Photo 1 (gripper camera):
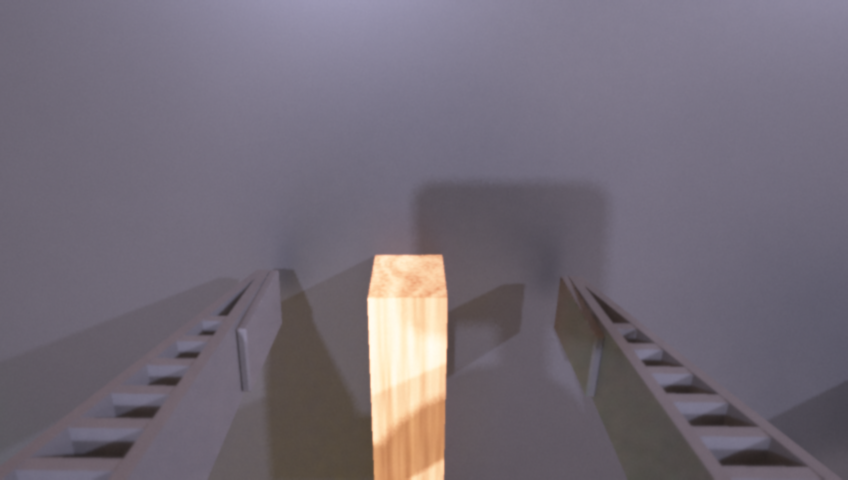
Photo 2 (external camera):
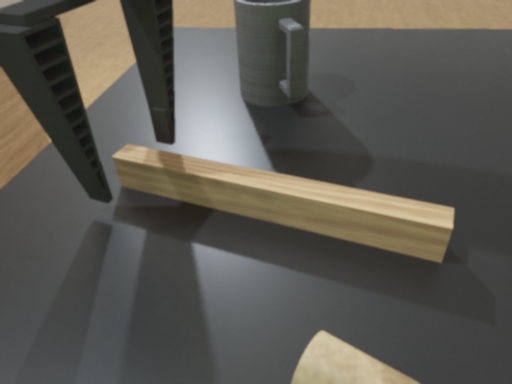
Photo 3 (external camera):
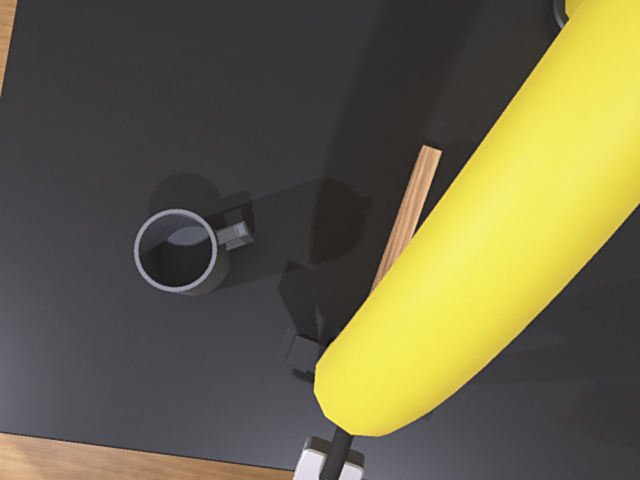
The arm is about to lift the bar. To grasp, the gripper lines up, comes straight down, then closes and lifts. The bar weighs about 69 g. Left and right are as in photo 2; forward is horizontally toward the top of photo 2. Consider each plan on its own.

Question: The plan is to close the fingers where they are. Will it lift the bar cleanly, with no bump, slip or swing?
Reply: Yes

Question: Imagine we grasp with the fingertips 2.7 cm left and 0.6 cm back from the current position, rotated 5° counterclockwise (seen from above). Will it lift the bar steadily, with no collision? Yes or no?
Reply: No

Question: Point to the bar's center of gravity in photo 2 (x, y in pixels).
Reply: (264, 195)

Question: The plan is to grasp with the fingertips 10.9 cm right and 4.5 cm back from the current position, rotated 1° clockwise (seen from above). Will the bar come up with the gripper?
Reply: Yes.

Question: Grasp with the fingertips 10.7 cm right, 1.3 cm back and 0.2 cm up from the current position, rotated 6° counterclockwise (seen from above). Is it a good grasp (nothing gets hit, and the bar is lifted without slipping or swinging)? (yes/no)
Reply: no

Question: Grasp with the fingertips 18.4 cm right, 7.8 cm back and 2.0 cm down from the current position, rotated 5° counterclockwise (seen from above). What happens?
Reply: A finger hits the table on the way in.

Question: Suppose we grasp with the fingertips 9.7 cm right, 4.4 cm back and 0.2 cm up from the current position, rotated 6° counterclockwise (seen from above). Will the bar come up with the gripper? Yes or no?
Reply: Yes

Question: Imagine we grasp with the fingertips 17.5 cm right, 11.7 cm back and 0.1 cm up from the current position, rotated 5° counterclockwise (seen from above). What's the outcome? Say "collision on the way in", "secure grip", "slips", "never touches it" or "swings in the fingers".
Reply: collision on the way in

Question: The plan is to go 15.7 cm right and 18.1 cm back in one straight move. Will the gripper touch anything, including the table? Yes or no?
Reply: Yes

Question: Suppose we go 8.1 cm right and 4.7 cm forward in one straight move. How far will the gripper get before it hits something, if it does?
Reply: About 3.1 cm
